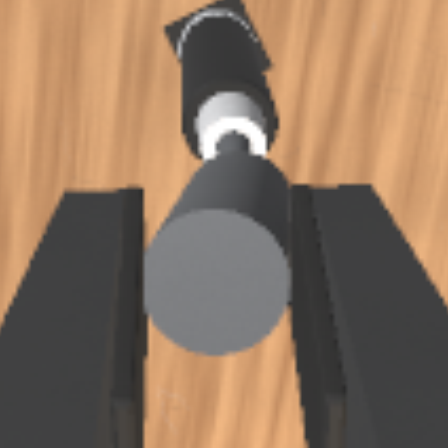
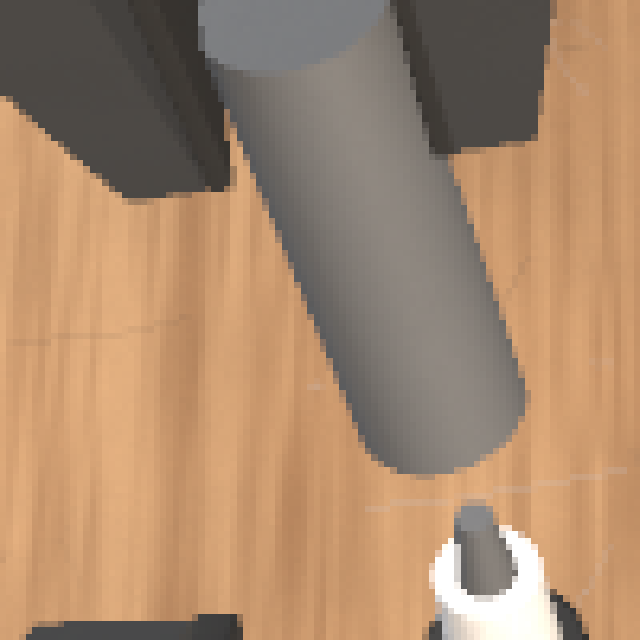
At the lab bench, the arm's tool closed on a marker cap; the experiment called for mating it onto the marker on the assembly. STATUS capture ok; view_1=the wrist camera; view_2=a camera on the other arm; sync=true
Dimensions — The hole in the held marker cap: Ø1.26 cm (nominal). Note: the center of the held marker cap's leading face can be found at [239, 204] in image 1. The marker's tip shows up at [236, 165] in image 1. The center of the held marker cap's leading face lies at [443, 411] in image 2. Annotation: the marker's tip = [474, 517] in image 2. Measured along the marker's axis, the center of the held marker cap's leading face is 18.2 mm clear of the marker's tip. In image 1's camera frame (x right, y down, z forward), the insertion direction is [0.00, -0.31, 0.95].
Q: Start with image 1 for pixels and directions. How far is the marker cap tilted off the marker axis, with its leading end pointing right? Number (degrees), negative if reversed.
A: 4

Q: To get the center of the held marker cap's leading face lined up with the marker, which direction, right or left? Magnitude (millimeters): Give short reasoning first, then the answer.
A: Leading end at [239, 204], marker at [236, 165]
Gap along the axis ≈ 18.2 mm
Pushed straight on, it lands at [233, 167]
Its miss has a component of 3.6 px left
Scale that way ≈ 6.5 px/mm
Offset = 3.6 / 6.5 = 0.6 mm
Final answer: right, 0.6 mm

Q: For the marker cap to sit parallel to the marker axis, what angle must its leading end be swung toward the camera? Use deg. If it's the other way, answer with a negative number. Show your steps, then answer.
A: If it were straight, the marker cap would be seen about 19° from end-on
It's seen about 10° from end-on
Its tail end leans 19 - 10 = 9° toward the camera, so its leading end points away from the camera
Final answer: 9
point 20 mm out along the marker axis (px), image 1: [243, 206]
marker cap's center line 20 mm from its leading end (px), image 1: [230, 231]
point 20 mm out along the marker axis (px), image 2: [445, 396]
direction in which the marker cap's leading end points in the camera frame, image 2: [0.14, 0.60, 0.79]
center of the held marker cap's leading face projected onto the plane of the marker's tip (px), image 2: [469, 521]
